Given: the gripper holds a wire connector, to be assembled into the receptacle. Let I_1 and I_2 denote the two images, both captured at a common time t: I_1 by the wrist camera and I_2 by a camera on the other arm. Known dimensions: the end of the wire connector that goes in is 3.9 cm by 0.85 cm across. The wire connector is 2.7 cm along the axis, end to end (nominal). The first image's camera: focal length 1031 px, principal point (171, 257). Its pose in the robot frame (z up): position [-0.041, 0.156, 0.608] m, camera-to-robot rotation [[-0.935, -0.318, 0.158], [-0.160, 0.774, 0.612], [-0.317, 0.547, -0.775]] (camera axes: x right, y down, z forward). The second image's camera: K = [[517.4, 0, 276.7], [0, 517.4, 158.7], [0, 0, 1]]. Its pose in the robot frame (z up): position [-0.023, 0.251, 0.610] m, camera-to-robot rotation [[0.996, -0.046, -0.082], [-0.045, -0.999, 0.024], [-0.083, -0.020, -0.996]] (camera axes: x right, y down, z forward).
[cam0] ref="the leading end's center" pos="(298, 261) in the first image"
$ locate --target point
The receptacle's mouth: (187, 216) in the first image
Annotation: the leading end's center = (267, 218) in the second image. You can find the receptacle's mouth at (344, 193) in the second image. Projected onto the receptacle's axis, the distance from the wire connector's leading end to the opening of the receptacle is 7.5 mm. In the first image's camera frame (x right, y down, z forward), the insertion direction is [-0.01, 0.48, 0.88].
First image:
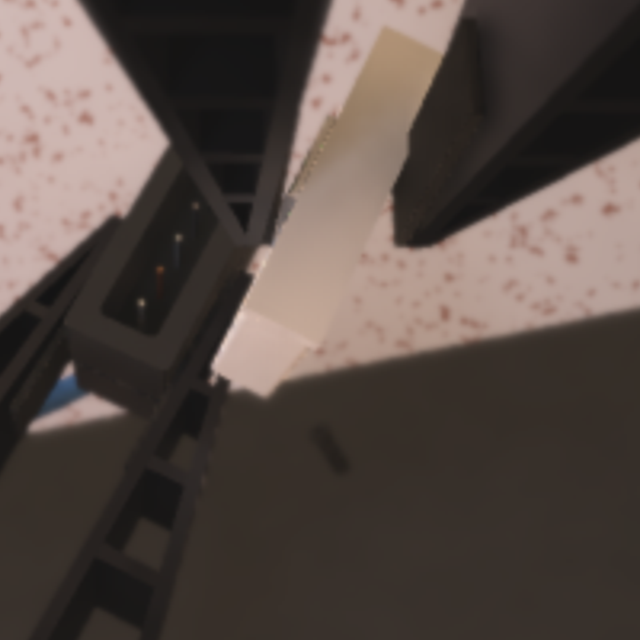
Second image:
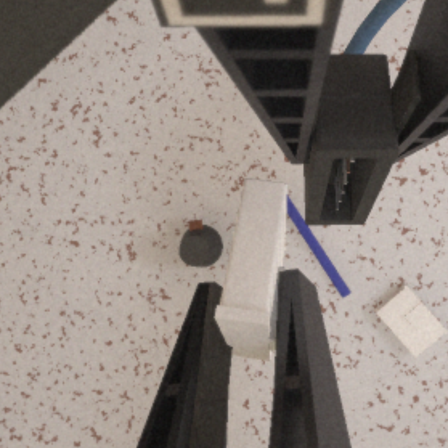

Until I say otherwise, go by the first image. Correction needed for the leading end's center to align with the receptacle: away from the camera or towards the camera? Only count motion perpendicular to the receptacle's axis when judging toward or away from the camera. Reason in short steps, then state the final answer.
The first image: leading end at (298, 261), receptacle at (187, 216)
The second image: leading end at (267, 218), receptacle at (344, 193)
Let g be the gap along the axis, d the offset away from the first image's camera, and s the offset to the right in the first image
s ≈ 16.5 mm
In the first image it looks -5.3 mm out along the axis: 0.52 g + 0.85 d - 0.09 s = -5.3
In the second image it looks 4.6 mm out along the axis: 0.93 g + 0.36 d + 0.06 s = 4.6
Solving: g = 7.4 mm, d = -9.0 mm
So: away

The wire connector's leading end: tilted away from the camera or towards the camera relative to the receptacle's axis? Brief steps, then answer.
Leading end at (298, 261)
20 mm back along its center line: (337, 200)
If it were straight, that would be at (318, 181)
The difference has a component of 14.8 px towards the camera
At about 7.07 px/mm, that's 14.8 / 7.07 = 2.1 mm
Its rear end leans asin(2.1 / 20) = 6° that way, so its leading end points away from the camera
So: away

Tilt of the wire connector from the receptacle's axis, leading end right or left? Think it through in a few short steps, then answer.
Leading end at (298, 261)
20 mm back along its center line: (337, 200)
If it were straight, that would be at (318, 181)
The difference has a component of 20.7 px right
At about 8.45 px/mm, that's 20.7 / 8.45 = 2.4 mm
Its rear end leans asin(2.4 / 20) = 7° that way, so its leading end points left
So: left

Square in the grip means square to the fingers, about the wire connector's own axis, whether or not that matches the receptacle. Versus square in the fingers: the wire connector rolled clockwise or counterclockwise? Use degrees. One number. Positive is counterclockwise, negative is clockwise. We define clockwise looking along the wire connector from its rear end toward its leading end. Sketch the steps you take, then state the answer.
Across its leading end, its midline runs from (270, 247) to (326, 276)
Square in the fingers, that would run from (267, 259) to (328, 263)
So it's rolled about 25° clockwise
So: -25

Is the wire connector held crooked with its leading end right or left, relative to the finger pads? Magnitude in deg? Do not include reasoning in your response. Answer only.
left, 8°
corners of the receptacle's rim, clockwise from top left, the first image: (216, 108), (269, 129), (155, 339), (97, 312)
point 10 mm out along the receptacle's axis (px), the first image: (189, 179)
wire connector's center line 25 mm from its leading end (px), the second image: (248, 332)
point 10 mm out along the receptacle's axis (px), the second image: (347, 234)
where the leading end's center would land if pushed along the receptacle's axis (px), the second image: (267, 188)
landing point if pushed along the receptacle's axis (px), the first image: (291, 286)

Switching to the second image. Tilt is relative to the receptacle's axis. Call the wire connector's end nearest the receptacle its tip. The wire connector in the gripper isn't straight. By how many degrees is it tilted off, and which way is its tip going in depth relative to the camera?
4°, tip away from the camera

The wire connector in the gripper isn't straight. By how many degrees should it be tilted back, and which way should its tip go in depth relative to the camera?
4°, tip toward the camera

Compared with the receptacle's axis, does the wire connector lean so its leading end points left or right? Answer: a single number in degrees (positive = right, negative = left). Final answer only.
8

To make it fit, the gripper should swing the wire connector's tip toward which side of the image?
Left
